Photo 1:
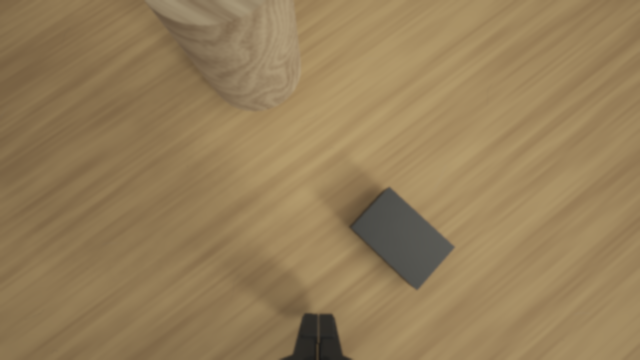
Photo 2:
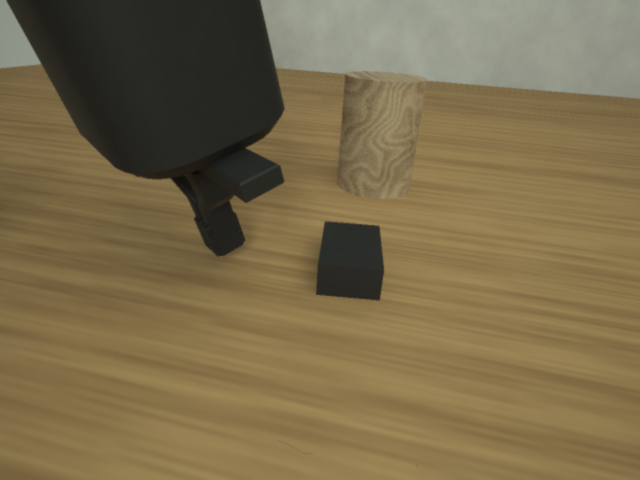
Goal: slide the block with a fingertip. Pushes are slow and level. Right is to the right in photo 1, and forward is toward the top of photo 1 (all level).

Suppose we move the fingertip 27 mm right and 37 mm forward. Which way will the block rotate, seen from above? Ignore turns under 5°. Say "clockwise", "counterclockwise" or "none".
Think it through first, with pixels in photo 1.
The push goes from (318, 327) to (379, 238).
In photo 1, it goes mostly up.
The center of mass is at (398, 236).
The push's line passes left of the center of mass.
Pushing up, left of the center of mass, turns it clockwise.
Answer: clockwise

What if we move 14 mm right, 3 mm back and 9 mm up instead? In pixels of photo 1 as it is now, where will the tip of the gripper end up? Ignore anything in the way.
(354, 343)
